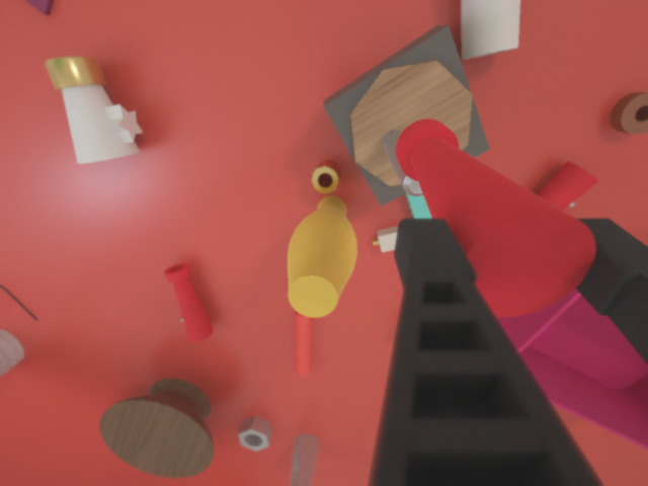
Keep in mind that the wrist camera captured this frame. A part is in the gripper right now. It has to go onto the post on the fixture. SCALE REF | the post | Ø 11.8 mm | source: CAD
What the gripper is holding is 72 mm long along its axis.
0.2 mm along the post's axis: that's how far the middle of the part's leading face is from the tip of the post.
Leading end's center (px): (423, 147)
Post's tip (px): (419, 184)
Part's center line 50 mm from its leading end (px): (476, 212)
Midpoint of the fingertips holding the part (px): (497, 238)
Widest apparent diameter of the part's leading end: 60 px
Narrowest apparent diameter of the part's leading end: 50 px
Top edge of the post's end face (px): (421, 175)
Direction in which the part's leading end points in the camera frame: [0.00, -0.55, 0.83]
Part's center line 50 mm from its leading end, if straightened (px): (476, 212)
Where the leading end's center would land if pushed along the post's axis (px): (422, 147)
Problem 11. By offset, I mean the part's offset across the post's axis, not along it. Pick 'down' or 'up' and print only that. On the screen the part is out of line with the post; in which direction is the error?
up
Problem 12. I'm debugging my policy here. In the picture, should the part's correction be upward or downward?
Downward
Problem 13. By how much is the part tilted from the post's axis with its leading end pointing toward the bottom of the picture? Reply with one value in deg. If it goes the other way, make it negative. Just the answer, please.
0
